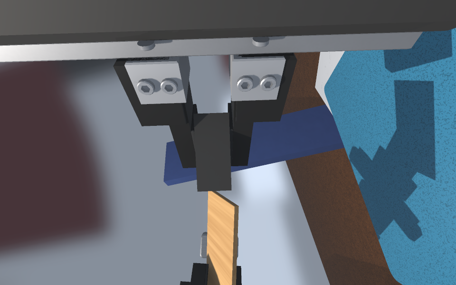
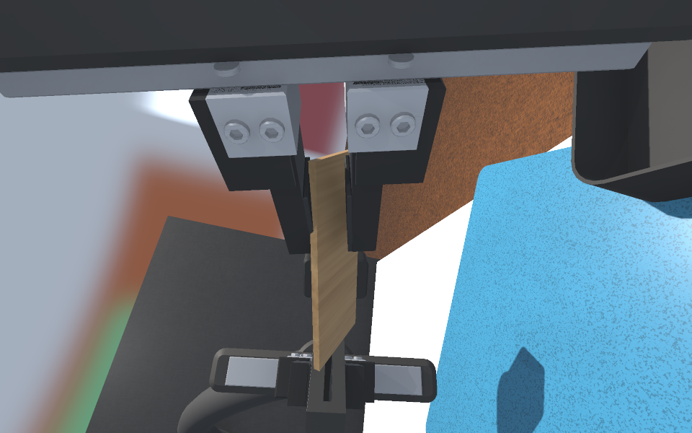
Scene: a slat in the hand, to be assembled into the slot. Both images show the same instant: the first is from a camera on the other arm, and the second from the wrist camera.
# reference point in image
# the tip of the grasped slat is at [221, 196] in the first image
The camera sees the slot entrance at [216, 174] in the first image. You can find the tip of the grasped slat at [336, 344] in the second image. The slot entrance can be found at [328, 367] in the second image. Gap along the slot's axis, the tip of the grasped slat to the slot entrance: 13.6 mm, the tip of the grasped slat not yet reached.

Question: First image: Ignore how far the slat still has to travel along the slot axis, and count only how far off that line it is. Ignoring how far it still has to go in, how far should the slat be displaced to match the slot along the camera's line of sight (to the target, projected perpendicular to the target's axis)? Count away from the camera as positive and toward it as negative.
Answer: +1.0 mm
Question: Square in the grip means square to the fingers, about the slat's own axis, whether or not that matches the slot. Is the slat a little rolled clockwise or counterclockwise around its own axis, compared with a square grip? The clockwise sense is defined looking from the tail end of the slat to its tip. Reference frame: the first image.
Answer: Clockwise
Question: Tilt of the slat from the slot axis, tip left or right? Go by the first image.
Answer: Right
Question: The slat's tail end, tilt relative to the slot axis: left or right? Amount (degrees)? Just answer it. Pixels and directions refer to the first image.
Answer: 4° left
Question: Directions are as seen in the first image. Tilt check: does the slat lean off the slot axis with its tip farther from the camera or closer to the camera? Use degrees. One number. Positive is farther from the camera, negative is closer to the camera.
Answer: 0
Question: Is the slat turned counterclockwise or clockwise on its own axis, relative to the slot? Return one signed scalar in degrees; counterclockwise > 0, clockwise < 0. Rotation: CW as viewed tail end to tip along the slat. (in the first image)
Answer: -28
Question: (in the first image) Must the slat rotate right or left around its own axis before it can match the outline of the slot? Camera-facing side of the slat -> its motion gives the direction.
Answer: Left
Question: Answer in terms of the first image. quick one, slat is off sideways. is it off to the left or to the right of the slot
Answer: to the right
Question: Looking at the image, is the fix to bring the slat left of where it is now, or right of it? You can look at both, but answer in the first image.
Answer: The fix is to bring it left.
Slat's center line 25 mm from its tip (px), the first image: [220, 234]
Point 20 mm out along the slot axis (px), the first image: [217, 205]
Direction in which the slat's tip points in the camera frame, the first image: [0.03, -0.99, -0.10]
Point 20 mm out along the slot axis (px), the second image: [331, 333]
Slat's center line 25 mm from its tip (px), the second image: [336, 297]
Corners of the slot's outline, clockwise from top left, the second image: [326, 340], [333, 341], [331, 401], [323, 401]
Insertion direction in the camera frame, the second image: [-0.07, 0.93, 0.36]
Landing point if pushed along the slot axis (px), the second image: [334, 366]
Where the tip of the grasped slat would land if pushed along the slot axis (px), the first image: [220, 174]
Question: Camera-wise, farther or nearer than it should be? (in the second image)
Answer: Farther
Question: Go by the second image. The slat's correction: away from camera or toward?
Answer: Toward the camera.
